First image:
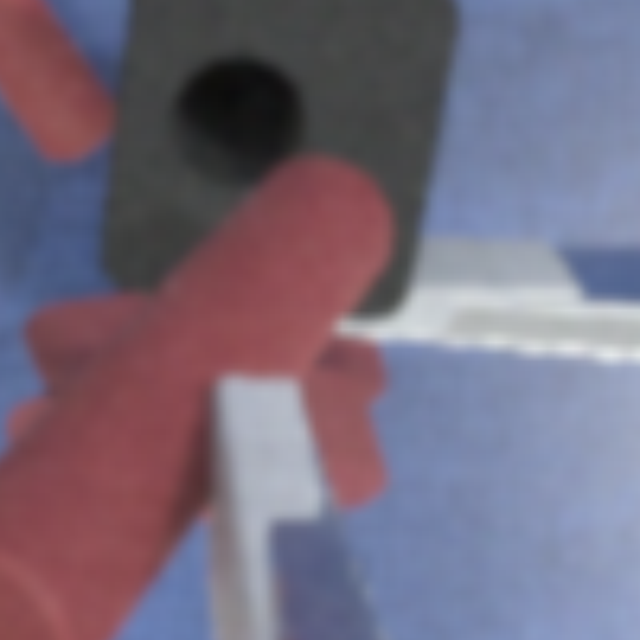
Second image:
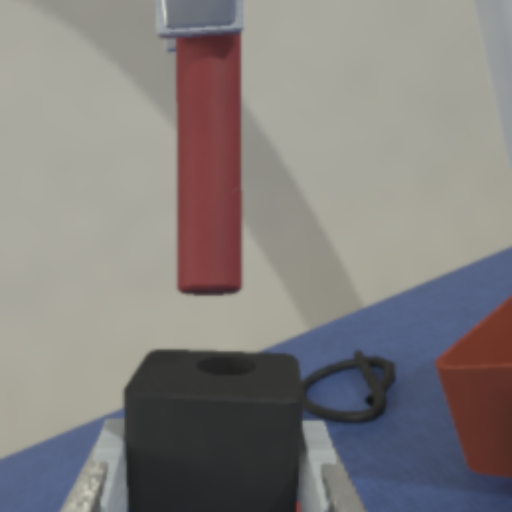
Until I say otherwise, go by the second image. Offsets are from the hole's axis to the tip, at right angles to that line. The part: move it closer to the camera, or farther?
Farther
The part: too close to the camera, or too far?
Too close
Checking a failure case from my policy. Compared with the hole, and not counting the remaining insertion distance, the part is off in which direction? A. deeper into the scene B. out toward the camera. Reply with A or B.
B
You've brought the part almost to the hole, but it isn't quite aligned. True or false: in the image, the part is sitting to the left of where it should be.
True
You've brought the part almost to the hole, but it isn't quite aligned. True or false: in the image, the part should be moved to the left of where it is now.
False
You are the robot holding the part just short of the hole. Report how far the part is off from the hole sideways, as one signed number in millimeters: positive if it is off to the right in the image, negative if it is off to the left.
-4.0 mm
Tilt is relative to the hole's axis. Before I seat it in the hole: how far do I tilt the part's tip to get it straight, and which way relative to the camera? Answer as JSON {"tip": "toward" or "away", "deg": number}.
{"tip": "away", "deg": 18}
